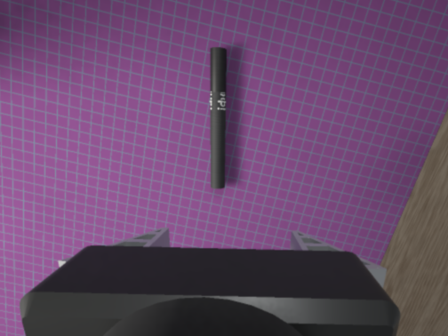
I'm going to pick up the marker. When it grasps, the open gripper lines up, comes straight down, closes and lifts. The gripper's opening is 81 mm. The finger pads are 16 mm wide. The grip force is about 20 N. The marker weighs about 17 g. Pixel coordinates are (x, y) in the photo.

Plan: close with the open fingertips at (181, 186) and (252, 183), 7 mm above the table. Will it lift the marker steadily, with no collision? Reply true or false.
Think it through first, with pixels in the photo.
Way in: clear.
The fingers overlap it by 9 mm from their tips.
Width at the pads: 16 mm
Once gripped, the pads press on it head-on.
Weight: about 17 g
Center of mass: (218, 122), 67 mm horizontally from the middle of where it's gripped
The pads can hold that.
Answer: true
